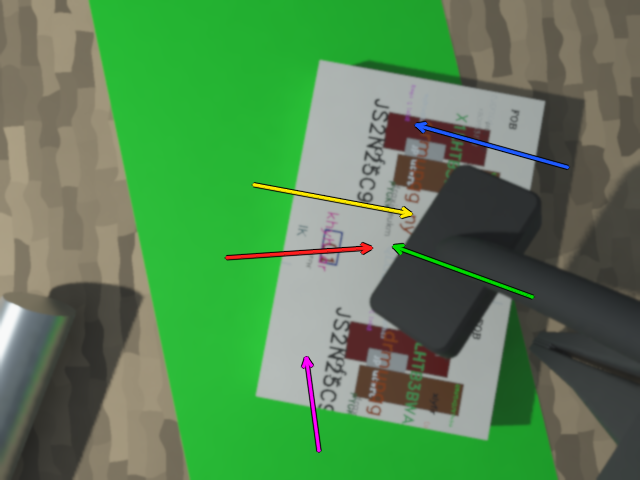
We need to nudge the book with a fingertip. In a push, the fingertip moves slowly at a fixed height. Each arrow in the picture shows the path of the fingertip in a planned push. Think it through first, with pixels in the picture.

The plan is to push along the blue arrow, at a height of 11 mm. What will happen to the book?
Center of mass: [399, 247]
Path: [567, 167] to [416, 125]
Looking along the push, its line passes 69 mm right of the center of mass.
Pushing on the right turns it counterclockwise.
Answer: It slides, and turns counterclockwise by about 30° (seen from above).
